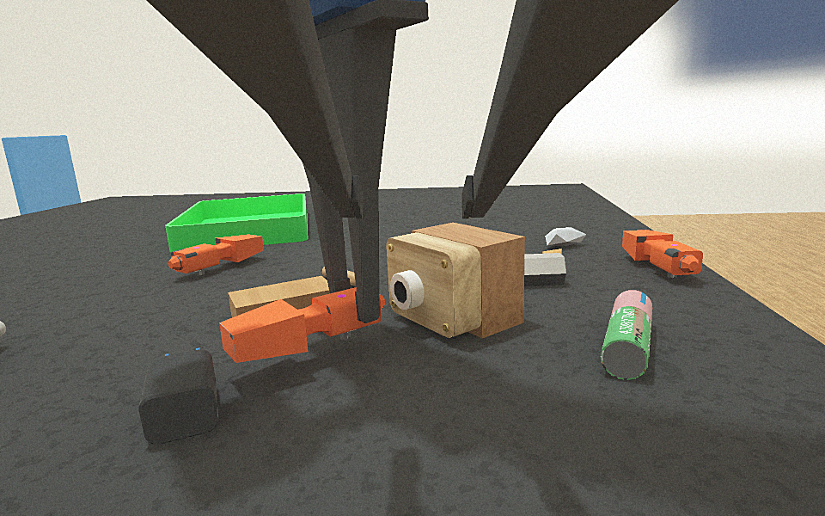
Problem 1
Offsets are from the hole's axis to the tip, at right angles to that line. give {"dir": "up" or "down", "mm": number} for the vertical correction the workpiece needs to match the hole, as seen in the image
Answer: {"dir": "up", "mm": 1.8}

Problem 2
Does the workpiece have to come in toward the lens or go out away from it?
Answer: in

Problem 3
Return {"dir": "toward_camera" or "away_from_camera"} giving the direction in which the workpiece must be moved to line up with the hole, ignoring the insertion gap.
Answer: {"dir": "toward_camera"}
